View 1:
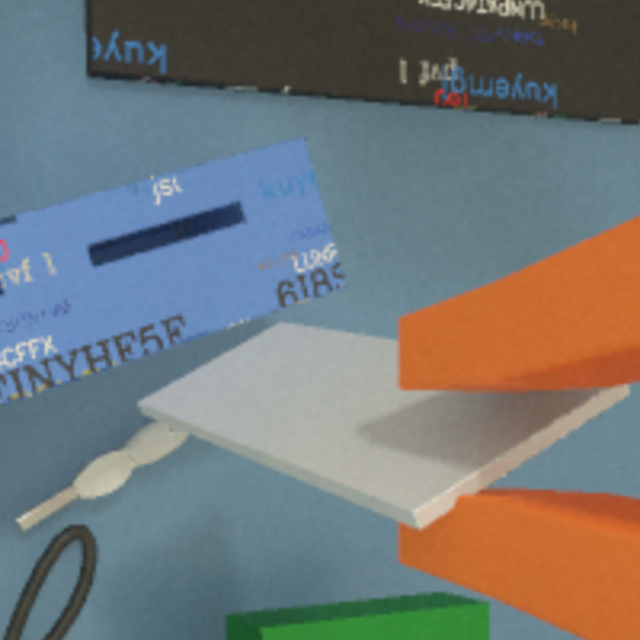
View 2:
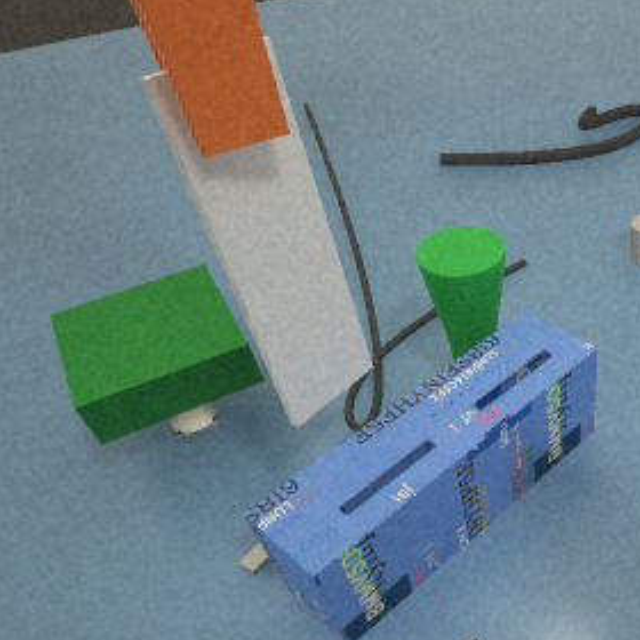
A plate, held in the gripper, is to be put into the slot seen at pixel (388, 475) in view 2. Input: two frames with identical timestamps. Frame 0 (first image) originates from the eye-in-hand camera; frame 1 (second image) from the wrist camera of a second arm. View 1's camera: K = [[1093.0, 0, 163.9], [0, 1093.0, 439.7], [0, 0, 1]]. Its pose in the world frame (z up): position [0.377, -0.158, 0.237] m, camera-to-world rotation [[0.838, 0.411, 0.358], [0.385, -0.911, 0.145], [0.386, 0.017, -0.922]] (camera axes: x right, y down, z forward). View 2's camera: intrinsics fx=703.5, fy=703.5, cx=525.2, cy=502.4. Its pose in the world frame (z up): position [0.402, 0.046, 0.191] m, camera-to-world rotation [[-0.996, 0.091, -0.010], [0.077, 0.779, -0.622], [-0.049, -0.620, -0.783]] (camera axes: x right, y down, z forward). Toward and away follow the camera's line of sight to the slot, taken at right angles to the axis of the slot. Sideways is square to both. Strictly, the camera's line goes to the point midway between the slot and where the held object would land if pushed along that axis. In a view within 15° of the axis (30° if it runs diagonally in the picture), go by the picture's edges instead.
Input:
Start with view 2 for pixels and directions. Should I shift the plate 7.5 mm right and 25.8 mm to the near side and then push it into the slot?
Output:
No. Tilt the plate's tail end 9° to the near side, pivoting on its leading end. Roll it 10° clockwise, as seen from its tail end. Then make that move, and guide it straight in.
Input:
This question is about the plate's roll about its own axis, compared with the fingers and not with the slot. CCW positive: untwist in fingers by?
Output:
-29°
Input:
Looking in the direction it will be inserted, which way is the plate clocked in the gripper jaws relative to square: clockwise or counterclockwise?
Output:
Counterclockwise
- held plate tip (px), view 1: (212, 366)
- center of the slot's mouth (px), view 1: (169, 233)
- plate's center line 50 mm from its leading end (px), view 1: (356, 405)
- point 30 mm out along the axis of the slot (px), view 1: (238, 205)
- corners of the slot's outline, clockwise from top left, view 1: (87, 245), (240, 201), (246, 221), (94, 267)
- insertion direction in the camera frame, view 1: [-0.39, -0.02, 0.92]
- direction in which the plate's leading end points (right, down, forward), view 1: [-0.38, -0.17, 0.91]
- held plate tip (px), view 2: (334, 395)
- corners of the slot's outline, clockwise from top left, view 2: (337, 507), (427, 438), (436, 444), (346, 514)
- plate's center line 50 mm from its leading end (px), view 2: (272, 227)
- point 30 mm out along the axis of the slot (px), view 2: (365, 398)
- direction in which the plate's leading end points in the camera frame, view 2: [0.12, 0.72, 0.68]
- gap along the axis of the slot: 11.8 mm
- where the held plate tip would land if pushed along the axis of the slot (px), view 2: (344, 423)
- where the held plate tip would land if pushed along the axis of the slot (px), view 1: (187, 369)
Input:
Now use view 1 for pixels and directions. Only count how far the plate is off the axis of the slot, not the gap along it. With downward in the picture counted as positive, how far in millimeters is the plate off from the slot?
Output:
+26.6 mm
